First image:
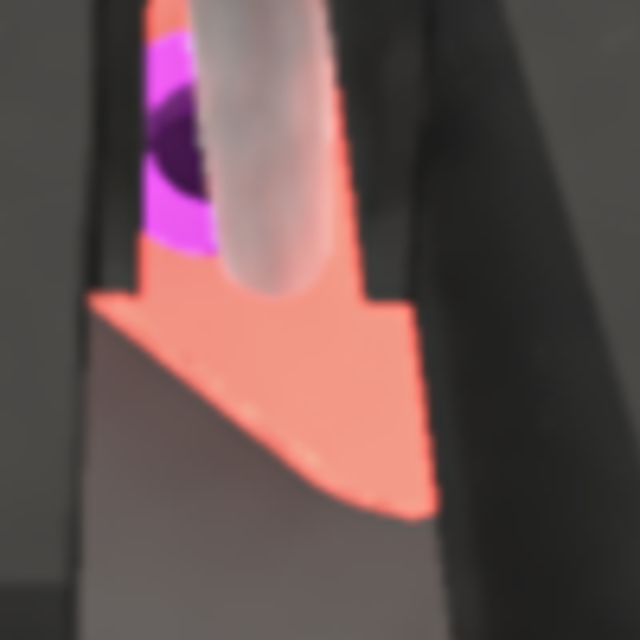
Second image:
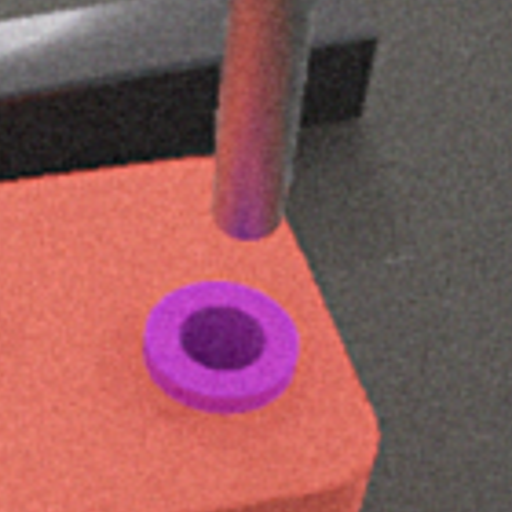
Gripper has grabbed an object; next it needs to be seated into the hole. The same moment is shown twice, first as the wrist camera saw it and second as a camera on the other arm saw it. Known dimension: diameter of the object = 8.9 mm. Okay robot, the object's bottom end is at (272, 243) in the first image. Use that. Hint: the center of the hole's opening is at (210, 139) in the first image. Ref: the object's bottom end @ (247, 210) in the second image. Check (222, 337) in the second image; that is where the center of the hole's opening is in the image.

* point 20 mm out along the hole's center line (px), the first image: (219, 113)
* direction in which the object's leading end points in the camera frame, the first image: [0.10, 0.43, 0.90]
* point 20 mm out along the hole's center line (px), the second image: (241, 219)
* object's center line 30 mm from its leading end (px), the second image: (266, 44)
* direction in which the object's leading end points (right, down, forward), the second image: [-0.03, 0.49, 0.87]
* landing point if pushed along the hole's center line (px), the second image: (236, 278)
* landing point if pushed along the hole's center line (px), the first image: (264, 252)
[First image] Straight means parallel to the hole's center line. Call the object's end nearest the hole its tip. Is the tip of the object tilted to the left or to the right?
The tip is tilted to the right.
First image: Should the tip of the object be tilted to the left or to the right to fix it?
The tip should be tilted to the left.
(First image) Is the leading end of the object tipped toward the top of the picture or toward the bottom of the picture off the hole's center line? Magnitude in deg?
down, 10 deg
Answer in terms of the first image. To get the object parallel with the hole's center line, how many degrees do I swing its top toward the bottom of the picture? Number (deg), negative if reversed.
+10
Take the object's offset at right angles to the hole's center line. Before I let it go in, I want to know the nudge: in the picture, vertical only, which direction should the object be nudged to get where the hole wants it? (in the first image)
Up
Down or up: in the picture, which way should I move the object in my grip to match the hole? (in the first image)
up
